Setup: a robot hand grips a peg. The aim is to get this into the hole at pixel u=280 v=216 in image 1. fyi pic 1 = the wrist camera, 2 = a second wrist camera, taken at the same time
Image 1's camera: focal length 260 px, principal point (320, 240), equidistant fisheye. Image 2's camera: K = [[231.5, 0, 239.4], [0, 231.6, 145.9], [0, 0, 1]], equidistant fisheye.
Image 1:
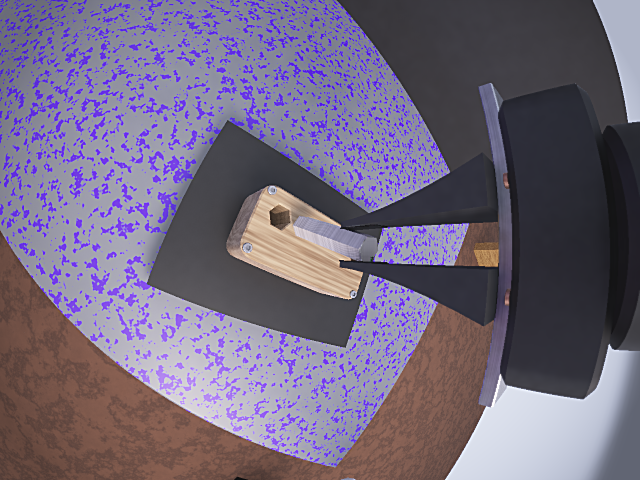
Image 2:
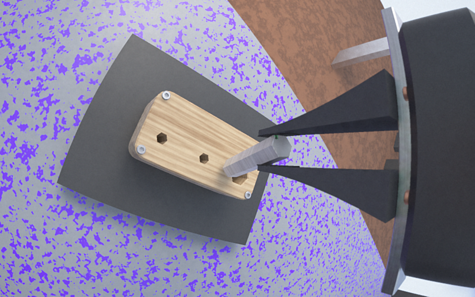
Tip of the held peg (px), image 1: (301, 226)
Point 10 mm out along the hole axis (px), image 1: (287, 215)
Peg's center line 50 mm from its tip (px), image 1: (354, 244)
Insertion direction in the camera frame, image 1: [-0.57, 0.03, 0.82]
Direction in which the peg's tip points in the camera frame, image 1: [-0.60, -0.23, 0.77]
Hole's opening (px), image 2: (240, 175)
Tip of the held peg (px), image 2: (231, 168)
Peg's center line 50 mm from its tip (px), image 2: (270, 151)
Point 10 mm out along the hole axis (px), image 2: (247, 176)
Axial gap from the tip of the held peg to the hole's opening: 6 mm
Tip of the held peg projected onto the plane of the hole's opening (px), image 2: (226, 168)
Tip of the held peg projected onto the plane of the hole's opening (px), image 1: (297, 226)

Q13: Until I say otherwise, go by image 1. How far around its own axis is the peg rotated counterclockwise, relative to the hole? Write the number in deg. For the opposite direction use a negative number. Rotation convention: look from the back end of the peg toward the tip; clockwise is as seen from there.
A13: 21

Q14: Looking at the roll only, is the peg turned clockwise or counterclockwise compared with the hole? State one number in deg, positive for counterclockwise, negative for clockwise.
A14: 21

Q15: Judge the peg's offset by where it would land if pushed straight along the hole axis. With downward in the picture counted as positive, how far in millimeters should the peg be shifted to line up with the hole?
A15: -9 mm

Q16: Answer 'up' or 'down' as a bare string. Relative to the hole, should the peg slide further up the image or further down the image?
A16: up

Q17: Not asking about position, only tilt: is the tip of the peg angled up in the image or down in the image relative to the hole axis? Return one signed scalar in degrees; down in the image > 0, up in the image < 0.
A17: -15

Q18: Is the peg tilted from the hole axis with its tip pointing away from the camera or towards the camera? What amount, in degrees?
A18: 0°

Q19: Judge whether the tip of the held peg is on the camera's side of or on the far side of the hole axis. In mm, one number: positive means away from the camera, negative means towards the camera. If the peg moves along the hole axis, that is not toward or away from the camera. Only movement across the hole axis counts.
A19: 11

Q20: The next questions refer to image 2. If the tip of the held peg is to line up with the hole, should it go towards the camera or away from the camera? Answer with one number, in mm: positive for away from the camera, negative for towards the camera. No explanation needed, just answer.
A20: 14

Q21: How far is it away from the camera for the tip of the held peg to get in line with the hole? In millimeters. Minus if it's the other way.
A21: 14

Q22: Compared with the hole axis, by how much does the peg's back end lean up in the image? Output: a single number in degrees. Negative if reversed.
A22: 14

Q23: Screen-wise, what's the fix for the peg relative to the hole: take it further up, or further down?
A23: Take it further down on the screen.

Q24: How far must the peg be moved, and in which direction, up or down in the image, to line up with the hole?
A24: 4 mm down
